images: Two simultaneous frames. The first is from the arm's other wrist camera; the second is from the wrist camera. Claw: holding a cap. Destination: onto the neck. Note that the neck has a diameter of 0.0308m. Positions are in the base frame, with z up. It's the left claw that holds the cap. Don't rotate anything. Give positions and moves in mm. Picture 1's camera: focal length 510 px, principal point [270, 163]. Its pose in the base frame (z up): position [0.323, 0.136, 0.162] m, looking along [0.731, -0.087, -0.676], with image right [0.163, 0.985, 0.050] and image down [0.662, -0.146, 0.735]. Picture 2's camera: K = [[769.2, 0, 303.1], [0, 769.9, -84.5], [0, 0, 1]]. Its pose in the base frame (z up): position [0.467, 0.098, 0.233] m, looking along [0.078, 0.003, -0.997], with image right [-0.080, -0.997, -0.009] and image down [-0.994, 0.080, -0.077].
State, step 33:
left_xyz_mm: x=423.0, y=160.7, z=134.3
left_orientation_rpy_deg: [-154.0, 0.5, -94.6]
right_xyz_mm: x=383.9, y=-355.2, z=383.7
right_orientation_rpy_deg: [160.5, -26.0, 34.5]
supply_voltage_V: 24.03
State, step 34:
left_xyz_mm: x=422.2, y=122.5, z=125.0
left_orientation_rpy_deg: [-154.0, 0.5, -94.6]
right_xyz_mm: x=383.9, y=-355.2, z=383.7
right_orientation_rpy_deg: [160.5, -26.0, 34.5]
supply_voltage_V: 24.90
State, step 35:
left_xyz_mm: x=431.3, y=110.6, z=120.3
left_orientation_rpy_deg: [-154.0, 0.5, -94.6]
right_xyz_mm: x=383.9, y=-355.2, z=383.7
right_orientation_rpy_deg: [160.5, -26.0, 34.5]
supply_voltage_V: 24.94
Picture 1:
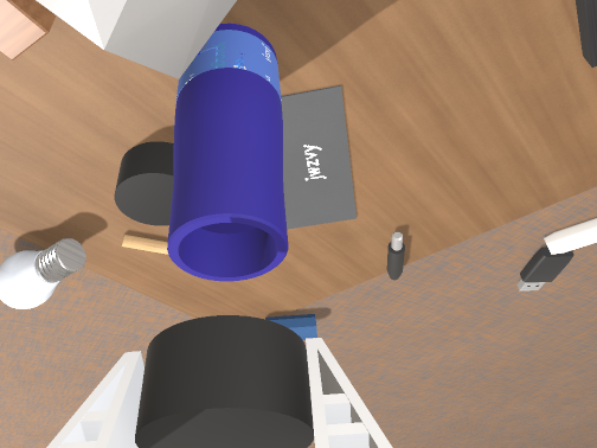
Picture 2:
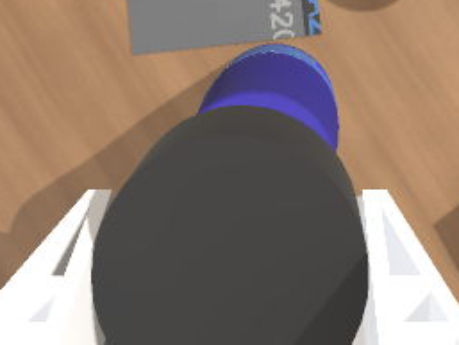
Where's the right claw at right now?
x=383.9, y=-355.2, z=383.7
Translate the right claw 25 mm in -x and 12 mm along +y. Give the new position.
x=358.9, y=-343.2, z=383.7
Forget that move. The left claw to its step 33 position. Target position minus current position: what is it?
x=-8.3, y=50.1, z=14.0
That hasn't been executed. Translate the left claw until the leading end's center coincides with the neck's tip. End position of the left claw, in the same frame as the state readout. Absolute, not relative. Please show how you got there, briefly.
Now at x=431.3, y=110.6, z=120.3
Move by x=-0.1, y=0.0, z=-26.3
x: 431.3 - 0.1 = 431.2
y: 110.6 + 0.0 = 110.6
z: 120.3 - 26.3 = 94.0
So: x=431.2, y=110.6, z=94.0
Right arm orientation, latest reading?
[160.5, -26.0, 34.5]
